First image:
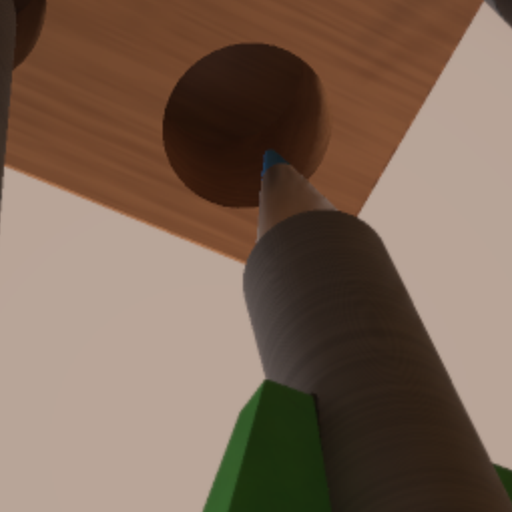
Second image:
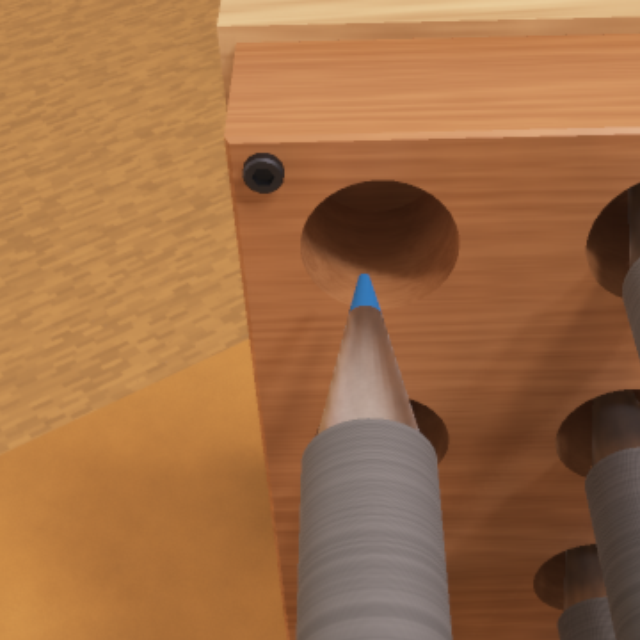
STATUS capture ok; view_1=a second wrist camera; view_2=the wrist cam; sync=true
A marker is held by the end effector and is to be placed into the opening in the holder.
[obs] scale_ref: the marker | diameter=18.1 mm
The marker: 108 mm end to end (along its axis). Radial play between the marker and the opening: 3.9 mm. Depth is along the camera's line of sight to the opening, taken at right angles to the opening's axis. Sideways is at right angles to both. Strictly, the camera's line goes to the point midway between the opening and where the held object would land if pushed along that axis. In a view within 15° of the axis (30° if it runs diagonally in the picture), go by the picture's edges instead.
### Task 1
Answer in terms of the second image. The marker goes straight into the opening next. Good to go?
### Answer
Yes. It's lined up and straight, so guide it straight in.
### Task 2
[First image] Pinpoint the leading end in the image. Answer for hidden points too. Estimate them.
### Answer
(270, 155)
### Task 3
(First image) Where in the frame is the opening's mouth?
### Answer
(247, 128)
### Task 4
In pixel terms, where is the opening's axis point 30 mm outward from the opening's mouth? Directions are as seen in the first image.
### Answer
(276, 211)
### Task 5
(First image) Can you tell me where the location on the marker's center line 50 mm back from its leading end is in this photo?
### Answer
(332, 321)
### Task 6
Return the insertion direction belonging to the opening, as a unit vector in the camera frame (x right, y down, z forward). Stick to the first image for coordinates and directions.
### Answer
[-0.10, -0.57, 0.82]
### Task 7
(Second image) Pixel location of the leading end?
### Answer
(364, 278)
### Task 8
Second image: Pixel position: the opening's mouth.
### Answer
(379, 248)
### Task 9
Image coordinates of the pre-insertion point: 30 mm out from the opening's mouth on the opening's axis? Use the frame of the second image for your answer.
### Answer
(385, 375)
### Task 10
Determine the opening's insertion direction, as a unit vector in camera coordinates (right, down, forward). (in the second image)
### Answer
[-0.02, -0.72, 0.69]
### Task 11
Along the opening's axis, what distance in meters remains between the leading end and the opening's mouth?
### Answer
0.0076 m
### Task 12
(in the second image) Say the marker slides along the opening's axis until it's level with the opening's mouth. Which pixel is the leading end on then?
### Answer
(363, 248)
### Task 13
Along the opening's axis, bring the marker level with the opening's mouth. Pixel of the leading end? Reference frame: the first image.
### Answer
(263, 135)
